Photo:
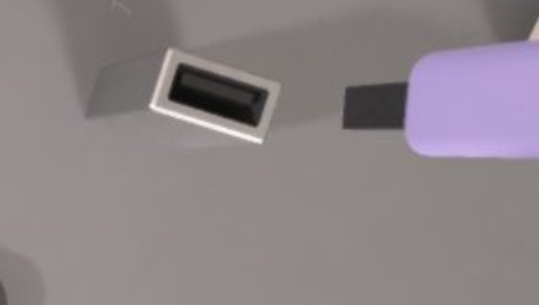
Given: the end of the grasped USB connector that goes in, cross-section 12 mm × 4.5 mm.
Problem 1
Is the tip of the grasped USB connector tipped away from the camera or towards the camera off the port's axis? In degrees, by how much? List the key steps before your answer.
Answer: Tip at (397, 108)
10 mm back along its center line: (473, 105)
If it were straight, that would be at (475, 100)
The difference has a component of 2.2 px towards the camera
At about 10.17 px/mm, that's 2.2 / 10.17 = 0.2 mm
Its tail end leans asin(0.2 / 10) = 1° that way, so its tip points away from the camera
=> Away, 1°
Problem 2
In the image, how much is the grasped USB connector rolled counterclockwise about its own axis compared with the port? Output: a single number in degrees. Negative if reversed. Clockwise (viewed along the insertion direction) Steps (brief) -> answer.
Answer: Across its tip, its midline runs from (395, 130) to (399, 86)
Matched to the port, that would run from (389, 129) to (405, 87)
So it's rolled about 16° counterclockwise
=> 16
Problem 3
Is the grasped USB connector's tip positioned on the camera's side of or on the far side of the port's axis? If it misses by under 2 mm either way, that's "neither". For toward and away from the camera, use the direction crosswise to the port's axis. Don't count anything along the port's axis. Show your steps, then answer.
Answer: Tip at (397, 108), port at (218, 95)
Gap along the axis ≈ 18.9 mm
Pushed straight in, it lands at (286, 120)
Its miss has a component of 65.2 px away from the camera
Scale that way ≈ 7.78 px/mm
Offset = 65.2 / 7.78 = 8.4 mm
=> Far side
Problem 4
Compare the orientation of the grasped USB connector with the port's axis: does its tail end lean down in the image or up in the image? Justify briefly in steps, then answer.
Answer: Tip at (397, 108)
10 mm back along its center line: (473, 105)
If it were straight, that would be at (475, 100)
The difference has a component of 4.8 px down in the image
At about 10.59 px/mm, that's 4.8 / 10.59 = 0.5 mm
Its tail end leans asin(0.5 / 10) = 3° that way, so its tip points up in the image
=> Down
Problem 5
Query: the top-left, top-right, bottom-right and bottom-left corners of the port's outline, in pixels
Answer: (178, 61), (270, 90), (257, 128), (166, 99)
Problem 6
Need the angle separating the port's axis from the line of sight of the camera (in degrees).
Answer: 30°
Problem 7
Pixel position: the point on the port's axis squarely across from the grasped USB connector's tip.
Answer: (317, 78)
